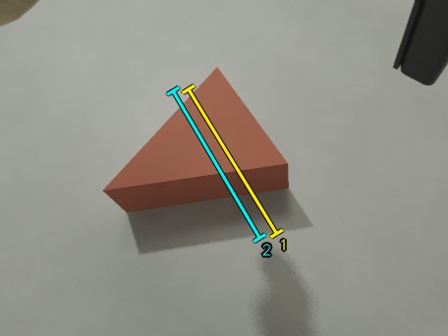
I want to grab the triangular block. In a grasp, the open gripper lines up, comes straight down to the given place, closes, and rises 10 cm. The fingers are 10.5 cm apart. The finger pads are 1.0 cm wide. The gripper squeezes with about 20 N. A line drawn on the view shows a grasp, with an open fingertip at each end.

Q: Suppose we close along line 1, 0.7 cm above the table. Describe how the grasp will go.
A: It's held firmly, and lifts cleanly.
